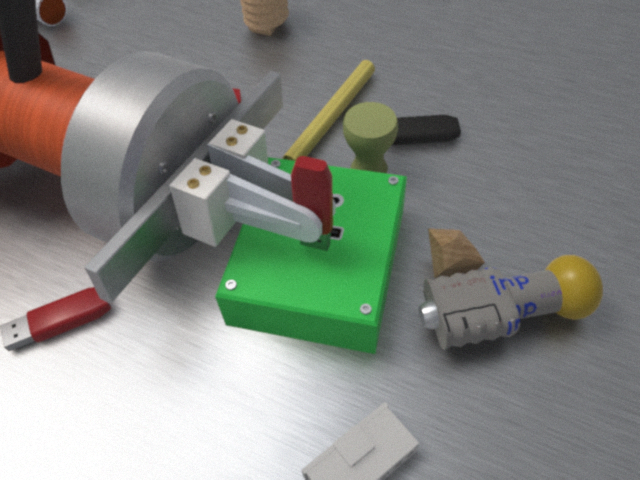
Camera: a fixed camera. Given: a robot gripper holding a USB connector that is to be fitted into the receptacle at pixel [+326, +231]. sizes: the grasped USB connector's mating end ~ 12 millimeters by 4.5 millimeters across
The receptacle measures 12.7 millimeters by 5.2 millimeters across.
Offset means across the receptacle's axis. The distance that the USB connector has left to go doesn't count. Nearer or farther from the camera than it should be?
nearer
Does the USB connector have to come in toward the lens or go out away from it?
out
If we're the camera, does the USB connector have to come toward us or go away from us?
away from us
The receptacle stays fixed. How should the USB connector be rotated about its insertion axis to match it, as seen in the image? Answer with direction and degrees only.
counterclockwise 5.1 degrees
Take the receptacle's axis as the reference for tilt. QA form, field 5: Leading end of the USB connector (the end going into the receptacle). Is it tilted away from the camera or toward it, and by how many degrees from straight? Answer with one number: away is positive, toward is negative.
-3.5°
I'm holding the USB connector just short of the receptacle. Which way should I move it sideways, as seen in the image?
Right.
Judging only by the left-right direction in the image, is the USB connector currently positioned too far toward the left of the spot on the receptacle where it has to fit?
Yes
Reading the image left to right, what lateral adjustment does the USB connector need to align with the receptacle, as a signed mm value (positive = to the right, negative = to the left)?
+5.0 mm
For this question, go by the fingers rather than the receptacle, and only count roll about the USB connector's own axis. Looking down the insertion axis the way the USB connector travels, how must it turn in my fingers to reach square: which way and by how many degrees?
Clockwise, 8.6 degrees
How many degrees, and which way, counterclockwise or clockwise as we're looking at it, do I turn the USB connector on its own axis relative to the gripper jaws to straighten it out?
8.6 degrees clockwise
